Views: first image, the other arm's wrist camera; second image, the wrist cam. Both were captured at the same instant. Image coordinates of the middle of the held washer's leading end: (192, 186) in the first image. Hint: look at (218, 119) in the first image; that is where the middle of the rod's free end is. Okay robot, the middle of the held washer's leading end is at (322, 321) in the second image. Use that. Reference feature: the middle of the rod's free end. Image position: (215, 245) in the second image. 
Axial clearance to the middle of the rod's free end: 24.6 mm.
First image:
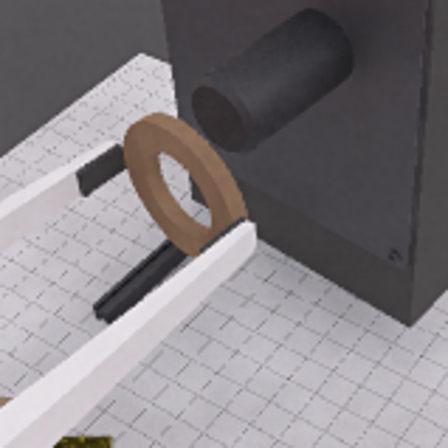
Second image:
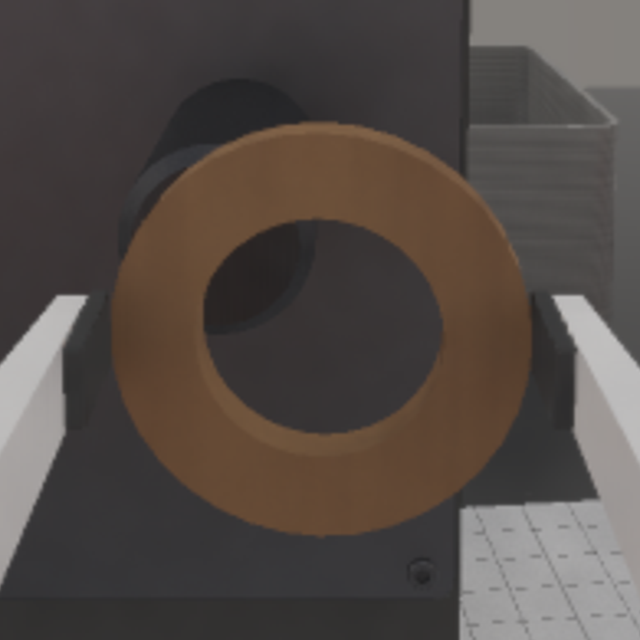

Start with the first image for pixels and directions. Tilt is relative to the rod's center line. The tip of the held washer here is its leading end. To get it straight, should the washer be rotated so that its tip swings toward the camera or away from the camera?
Away from the camera

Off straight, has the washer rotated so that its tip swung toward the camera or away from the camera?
Toward the camera

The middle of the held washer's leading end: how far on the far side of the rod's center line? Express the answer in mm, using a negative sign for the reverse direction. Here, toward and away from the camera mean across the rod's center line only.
-9

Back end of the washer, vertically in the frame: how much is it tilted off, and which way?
2.5°, up
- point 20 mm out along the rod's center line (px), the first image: (168, 155)
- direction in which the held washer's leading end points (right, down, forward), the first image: [0.68, -0.54, 0.50]
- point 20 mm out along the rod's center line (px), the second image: (199, 301)
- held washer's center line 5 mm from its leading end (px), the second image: (319, 338)
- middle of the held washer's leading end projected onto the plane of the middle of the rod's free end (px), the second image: (323, 248)
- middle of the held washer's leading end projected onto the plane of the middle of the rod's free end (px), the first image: (254, 140)
